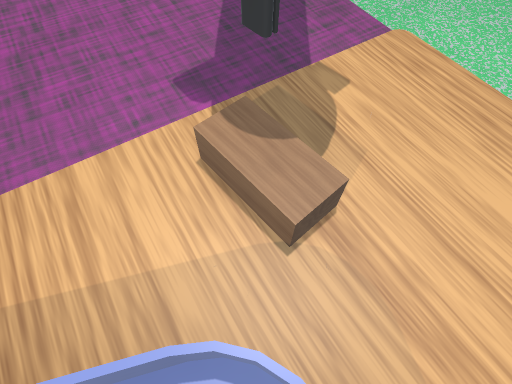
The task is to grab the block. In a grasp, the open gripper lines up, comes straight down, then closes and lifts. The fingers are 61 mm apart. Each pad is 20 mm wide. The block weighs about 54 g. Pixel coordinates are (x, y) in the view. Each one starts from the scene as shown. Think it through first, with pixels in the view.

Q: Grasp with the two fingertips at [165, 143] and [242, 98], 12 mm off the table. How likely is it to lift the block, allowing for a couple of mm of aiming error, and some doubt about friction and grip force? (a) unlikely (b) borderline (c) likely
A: Way in: clear.
Between the pads: nothing. They close 3 mm to the side of it.
Answer: a

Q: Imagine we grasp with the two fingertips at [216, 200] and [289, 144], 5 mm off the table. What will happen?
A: Way in: clear.
The fingers overlap it by 24 mm from their tips.
Width at the pads: 38 mm
Once gripped, the pads press on it head-on.
Weight: about 54 g
Center of mass: [266, 167], 7 mm horizontally from the middle of where it's gripped
The pads can hold that.
Answer: It's held firmly, and lifts cleanly.
